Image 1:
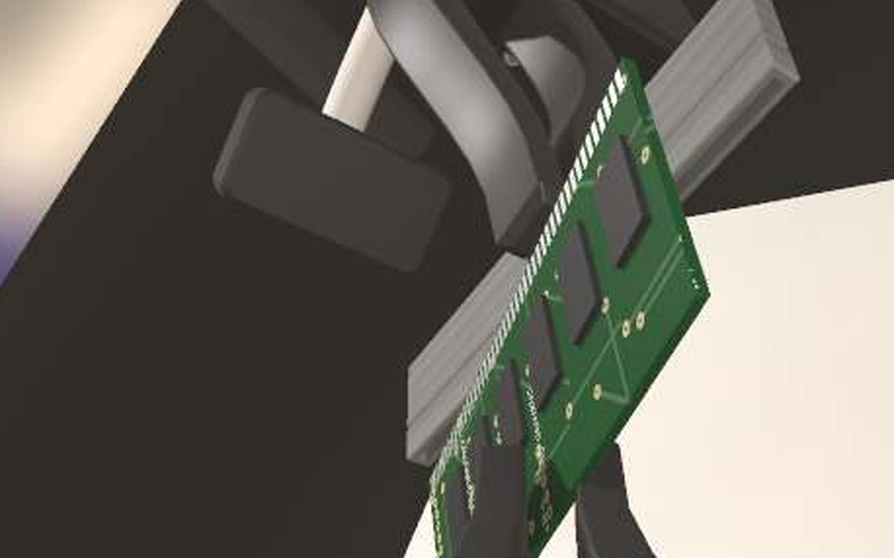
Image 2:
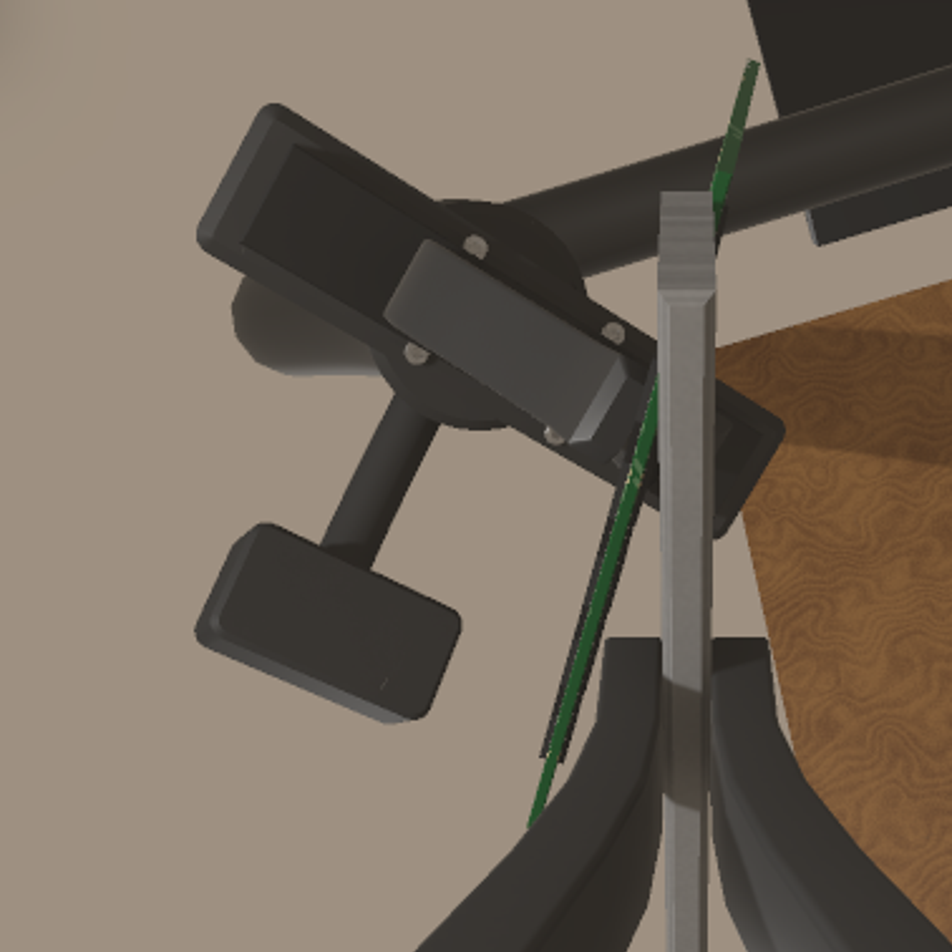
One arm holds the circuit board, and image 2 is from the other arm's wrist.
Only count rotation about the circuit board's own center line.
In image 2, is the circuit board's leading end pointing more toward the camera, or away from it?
Toward
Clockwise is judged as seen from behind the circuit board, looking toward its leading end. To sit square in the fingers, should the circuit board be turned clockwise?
No
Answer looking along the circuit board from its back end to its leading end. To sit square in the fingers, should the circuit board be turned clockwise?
No
